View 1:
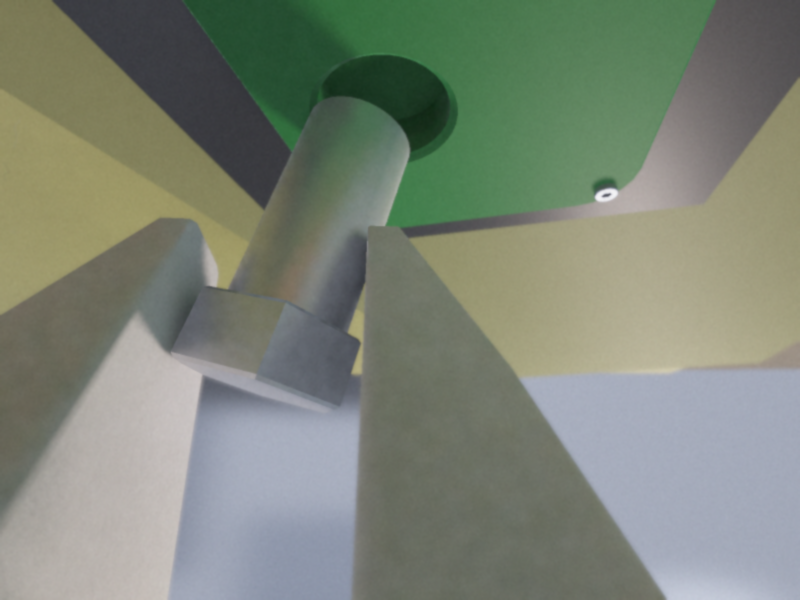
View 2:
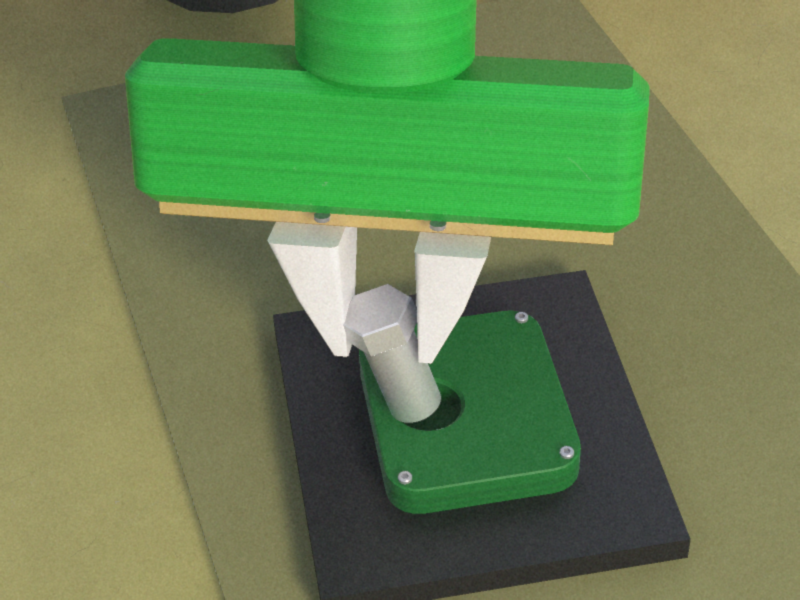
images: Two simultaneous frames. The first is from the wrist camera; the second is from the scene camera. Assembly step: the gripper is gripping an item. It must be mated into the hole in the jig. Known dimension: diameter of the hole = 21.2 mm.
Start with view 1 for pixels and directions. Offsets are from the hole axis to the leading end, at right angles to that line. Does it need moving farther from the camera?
No.
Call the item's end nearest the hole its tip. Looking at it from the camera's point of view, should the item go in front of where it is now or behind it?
front
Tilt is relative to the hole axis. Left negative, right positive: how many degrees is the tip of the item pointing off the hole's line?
16°
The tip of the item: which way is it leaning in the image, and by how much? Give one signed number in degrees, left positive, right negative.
-16°
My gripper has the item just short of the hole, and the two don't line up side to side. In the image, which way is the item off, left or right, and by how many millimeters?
Left, 3.8 mm
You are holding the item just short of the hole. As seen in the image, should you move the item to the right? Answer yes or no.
Yes
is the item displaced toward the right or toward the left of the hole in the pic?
toward the left
